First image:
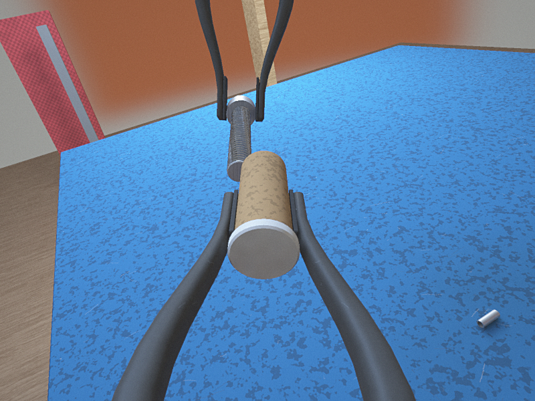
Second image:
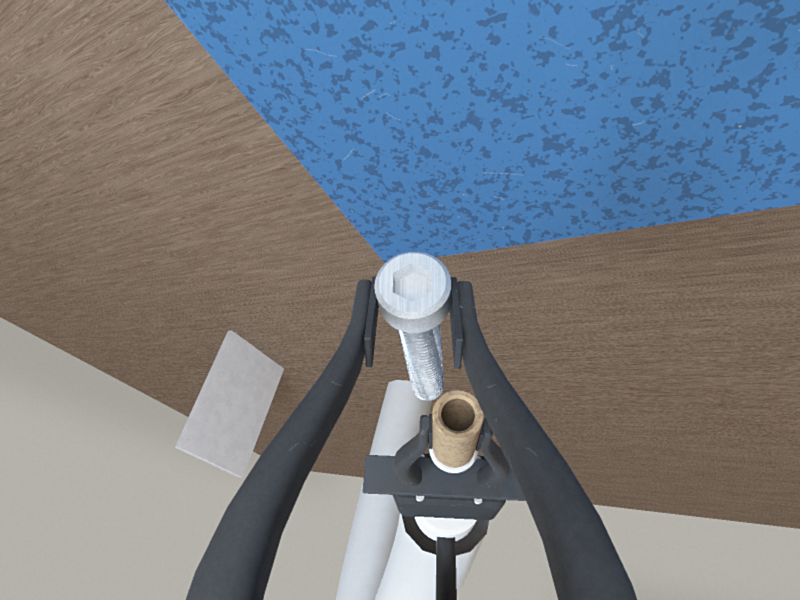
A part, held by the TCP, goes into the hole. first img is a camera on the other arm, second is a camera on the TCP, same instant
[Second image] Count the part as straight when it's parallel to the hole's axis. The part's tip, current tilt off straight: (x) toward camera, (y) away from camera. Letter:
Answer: y

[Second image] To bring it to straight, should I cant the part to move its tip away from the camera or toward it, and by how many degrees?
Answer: Tip toward the camera, 2.1°

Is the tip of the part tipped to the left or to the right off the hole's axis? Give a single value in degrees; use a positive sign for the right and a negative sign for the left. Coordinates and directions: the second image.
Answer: 2.1

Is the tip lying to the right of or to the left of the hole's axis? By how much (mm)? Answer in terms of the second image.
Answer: left, 11.7 mm

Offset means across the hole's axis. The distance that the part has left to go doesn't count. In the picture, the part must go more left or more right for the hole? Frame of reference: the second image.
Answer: More right

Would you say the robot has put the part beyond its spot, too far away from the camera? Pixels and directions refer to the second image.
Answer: Yes

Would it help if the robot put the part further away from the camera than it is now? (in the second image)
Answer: No

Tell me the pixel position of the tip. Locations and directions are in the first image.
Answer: (239, 172)

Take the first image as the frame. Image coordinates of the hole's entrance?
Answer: (263, 170)

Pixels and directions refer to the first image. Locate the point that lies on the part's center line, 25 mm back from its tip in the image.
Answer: (240, 147)

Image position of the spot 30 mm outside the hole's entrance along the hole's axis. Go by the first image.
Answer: (263, 141)

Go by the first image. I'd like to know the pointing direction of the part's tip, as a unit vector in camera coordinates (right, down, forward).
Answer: [0.04, 0.59, -0.80]

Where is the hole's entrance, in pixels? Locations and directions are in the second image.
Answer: (458, 413)

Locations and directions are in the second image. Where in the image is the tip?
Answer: (428, 385)

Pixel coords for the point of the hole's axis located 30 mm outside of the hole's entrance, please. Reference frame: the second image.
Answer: (461, 386)

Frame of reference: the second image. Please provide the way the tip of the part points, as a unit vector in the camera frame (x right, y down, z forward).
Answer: [0.10, 0.45, 0.89]

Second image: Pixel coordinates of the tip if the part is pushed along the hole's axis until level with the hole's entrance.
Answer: (428, 395)

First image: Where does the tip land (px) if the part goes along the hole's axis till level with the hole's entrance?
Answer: (237, 184)

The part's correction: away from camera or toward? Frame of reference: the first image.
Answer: Toward the camera.

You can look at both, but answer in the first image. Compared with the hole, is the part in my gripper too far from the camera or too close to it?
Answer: It's too far from the camera.
